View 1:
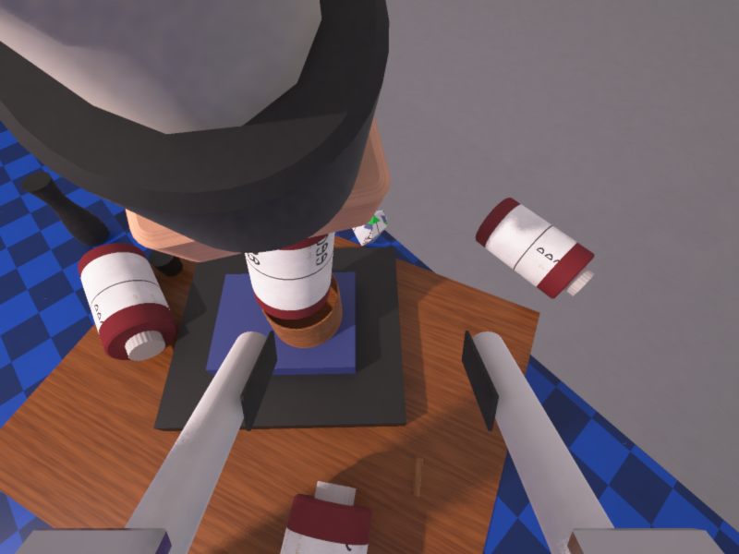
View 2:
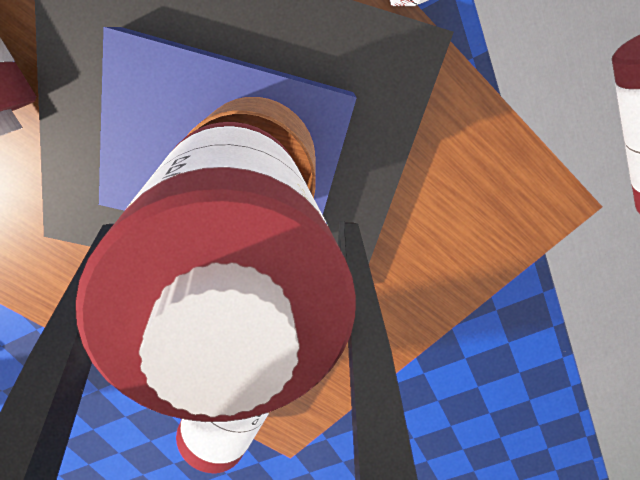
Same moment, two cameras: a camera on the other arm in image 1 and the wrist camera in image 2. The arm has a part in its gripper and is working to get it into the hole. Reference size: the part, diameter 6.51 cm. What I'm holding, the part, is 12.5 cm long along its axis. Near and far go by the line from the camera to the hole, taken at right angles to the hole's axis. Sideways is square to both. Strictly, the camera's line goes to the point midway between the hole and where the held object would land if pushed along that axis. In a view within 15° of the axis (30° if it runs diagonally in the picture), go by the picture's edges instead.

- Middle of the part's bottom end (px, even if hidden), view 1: (292,288)
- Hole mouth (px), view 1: (299,293)
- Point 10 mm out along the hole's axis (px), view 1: (297,288)
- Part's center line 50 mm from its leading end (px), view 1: (290,251)
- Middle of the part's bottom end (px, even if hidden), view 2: (233,190)
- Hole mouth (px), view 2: (245,183)
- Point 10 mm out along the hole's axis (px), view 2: (242,189)
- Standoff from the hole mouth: 11.9 mm
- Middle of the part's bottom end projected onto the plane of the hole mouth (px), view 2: (237,182)
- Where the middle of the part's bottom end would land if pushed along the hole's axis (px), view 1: (295,294)
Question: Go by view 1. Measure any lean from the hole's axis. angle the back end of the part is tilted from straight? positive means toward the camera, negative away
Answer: -2°
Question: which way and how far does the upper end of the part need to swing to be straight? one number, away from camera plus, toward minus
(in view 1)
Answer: -2°
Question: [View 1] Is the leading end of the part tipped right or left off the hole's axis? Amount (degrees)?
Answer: Left, 9°
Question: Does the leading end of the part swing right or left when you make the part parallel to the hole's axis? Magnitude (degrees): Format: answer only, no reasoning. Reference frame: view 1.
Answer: Right, 9°
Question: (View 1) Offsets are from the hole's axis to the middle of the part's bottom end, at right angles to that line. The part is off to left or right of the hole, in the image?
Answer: Left
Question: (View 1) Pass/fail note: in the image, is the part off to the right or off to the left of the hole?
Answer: Off to the left
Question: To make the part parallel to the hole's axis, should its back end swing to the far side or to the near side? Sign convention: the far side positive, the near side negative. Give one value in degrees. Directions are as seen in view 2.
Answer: 7
